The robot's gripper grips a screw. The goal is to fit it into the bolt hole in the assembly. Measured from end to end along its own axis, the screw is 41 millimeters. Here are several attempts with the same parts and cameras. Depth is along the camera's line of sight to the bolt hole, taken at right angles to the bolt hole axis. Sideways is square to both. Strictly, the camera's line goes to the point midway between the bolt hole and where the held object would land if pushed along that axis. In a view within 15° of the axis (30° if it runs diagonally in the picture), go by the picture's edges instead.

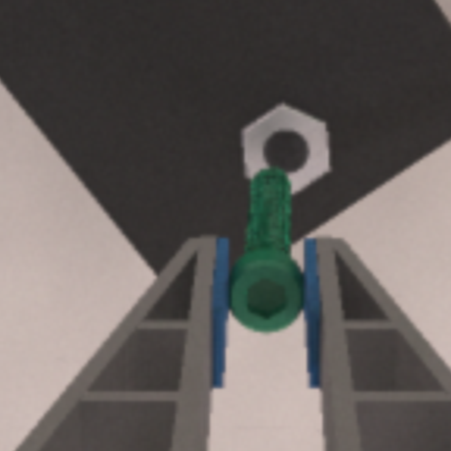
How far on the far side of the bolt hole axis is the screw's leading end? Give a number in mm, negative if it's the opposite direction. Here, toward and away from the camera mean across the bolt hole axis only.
1.7
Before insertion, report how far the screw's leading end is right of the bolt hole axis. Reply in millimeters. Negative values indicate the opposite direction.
-2.3
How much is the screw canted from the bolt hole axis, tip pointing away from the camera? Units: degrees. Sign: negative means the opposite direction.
0.0
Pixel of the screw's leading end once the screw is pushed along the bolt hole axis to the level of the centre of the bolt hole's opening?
(270,162)
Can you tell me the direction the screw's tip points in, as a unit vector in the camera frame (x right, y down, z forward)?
[0.02, -0.35, 0.94]

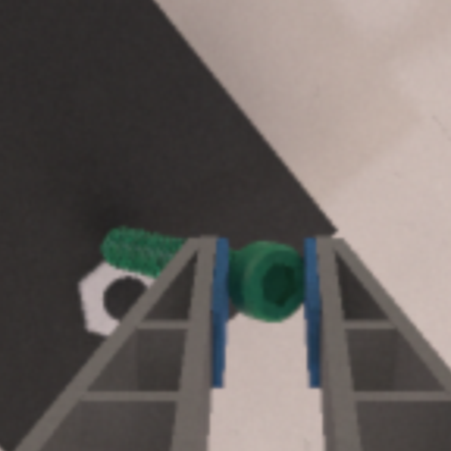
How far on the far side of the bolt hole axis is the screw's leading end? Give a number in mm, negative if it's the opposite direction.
-8.0
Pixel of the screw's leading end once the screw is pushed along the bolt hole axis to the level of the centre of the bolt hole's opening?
(118,244)
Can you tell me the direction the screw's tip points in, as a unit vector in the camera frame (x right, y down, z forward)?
[-0.54, -0.10, 0.84]

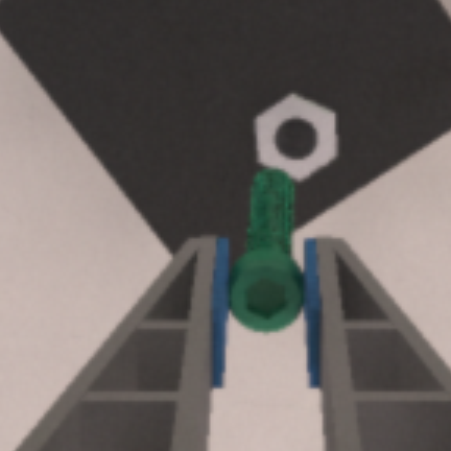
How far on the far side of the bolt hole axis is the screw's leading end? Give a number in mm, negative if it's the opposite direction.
-0.3
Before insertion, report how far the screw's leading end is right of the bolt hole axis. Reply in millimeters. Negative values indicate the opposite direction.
-3.7
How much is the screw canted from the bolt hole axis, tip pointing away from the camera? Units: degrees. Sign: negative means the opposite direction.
0.1
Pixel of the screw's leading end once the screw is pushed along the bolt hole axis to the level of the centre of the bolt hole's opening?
(272,138)
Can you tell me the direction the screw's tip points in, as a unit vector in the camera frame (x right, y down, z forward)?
[0.03, -0.35, 0.94]

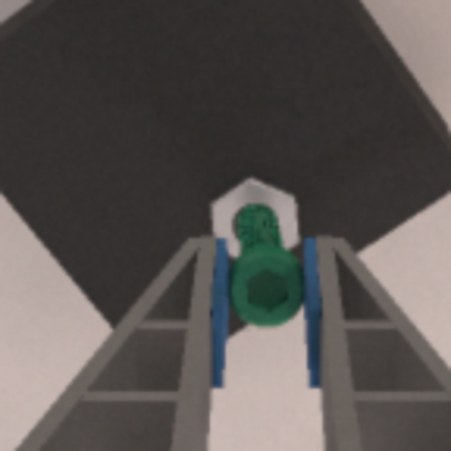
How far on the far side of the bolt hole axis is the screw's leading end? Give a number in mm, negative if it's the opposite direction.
-3.2
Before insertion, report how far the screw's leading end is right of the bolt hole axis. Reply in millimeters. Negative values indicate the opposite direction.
0.4
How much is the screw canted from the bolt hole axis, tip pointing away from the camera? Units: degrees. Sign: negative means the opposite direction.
9.0
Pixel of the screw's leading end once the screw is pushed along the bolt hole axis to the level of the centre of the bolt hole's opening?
(258,204)
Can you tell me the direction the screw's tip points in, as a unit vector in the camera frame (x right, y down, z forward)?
[-0.03, -0.20, 0.98]

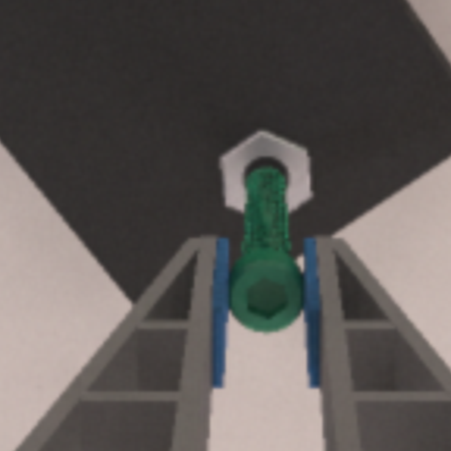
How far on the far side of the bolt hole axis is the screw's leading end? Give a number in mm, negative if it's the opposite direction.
0.0
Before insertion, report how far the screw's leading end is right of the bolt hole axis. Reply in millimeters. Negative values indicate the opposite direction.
0.0
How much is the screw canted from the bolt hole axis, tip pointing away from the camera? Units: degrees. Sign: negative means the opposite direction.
0.0
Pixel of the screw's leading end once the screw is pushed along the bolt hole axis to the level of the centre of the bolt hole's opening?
(266,179)
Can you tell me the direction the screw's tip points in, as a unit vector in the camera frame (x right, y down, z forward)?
[0.00, -0.35, 0.94]

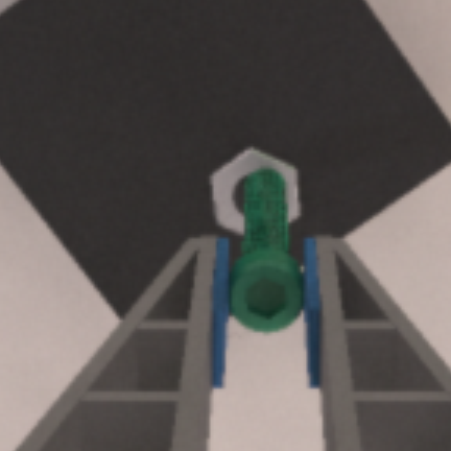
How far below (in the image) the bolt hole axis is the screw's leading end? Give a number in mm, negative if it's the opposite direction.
-3.3
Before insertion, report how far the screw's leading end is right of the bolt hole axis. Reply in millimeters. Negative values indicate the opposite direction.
1.5
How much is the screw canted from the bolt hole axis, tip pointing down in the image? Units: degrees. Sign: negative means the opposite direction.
-7.5
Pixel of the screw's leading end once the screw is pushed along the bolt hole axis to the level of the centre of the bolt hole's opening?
(265,174)
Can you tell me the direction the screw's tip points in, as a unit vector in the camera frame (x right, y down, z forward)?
[0.00, -0.35, 0.94]

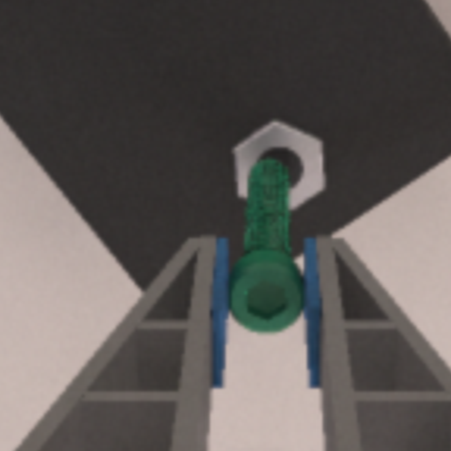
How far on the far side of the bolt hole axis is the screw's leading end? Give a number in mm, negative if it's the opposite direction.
0.0
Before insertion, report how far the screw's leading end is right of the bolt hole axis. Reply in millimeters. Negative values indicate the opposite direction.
-1.5
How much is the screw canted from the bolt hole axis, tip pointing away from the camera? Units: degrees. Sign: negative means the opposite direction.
-2.2
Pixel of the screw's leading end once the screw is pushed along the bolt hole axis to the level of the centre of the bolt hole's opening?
(268,170)
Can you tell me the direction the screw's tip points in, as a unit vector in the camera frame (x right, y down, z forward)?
[0.01, -0.39, 0.92]

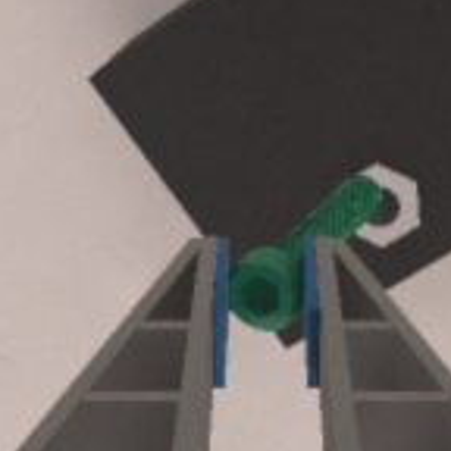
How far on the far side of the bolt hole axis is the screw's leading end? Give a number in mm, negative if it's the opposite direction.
-11.3
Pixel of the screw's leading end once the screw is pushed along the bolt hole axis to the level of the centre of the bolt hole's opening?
(379,137)
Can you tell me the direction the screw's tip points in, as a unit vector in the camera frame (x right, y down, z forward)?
[0.35, -0.32, 0.88]
